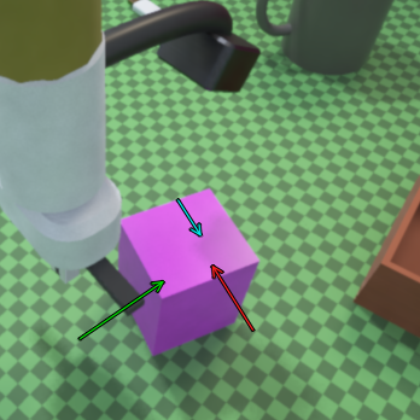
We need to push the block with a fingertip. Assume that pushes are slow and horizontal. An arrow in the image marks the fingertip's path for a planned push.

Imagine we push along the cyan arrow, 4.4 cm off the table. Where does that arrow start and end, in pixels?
From (178, 200) to (200, 234)

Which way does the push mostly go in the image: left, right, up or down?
down

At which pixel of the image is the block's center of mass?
(180, 274)

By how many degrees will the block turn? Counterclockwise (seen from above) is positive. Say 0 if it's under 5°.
-27
